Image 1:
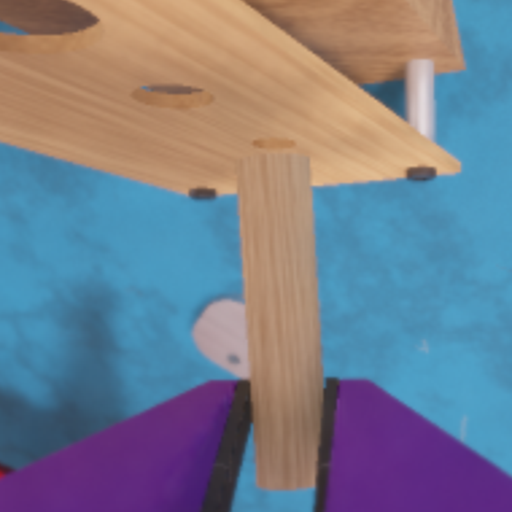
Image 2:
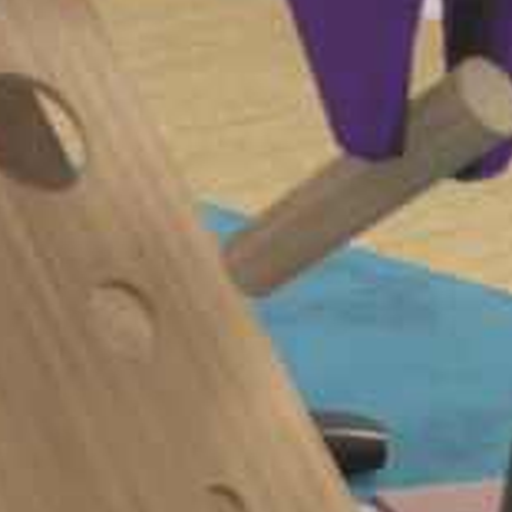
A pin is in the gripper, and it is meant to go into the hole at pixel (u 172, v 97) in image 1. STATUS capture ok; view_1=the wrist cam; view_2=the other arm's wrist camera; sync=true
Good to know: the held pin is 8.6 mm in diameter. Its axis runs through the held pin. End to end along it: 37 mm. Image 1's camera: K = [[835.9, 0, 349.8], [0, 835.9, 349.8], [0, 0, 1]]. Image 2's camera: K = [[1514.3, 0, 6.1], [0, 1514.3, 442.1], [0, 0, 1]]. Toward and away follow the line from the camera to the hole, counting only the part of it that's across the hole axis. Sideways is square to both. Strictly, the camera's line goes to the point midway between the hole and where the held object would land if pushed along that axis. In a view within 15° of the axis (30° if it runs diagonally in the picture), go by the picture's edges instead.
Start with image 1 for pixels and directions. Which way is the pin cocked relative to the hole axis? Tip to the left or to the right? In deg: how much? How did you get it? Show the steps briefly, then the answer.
Tip at (273, 160)
30 mm back along its center line: (289, 419)
If it were straight, that would be at (275, 420)
The difference has a component of 14.1 px to the right
At about 8.62 px/mm, that's 14.1 / 8.62 = 1.6 mm
Its back end leans asin(1.6 / 30) = 3° that way, so its tip points to the left
So: Left, 3°
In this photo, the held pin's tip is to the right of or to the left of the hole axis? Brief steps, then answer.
Tip at (273, 160), hole at (172, 97)
Gap along the axis ≈ 8.8 mm
Pushed straight in, it lands at (272, 84)
Its miss has a component of 99.4 px to the right
Scale that way ≈ 8.59 px/mm
Offset = 99.4 / 8.59 = 11.6 mm
So: Right
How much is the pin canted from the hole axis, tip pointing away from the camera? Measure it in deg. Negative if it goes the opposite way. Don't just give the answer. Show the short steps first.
If it were straight, the pin would be seen about 78° from end-on
It's seen about 79° from end-on
Its back end leans 79 - 78 = 1° further from the camera, so its tip points nearer to the camera
So: -1
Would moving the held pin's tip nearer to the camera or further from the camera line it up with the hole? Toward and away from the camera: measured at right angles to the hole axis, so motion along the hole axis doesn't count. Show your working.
Image 1: tip at (273, 160), hole at (172, 97)
Image 2: tip at (249, 265), hole at (125, 317)
Let g be the gap along the axis, d the offset away from image 1's camera, and s the offset to the right in image 1
s ≈ 11.6 mm
In image 1 it looks 6.5 mm out along the axis: 0.96 g + 0.28 d - 0.02 s = 6.5
In image 2 it looks 14.8 mm out along the axis: 0.69 g - 0.56 d + 0.46 s = 14.8
Solving: g = 8.8 mm, d = -6.1 mm
So: Further
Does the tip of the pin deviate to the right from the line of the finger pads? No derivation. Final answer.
No
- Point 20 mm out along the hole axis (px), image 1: (174, 263)
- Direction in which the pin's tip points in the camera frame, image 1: [-0.06, -1.00, -0.04]
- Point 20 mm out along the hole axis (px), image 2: (224, 230)
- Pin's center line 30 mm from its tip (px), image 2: (436, 134)
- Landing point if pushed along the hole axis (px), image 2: (207, 300)
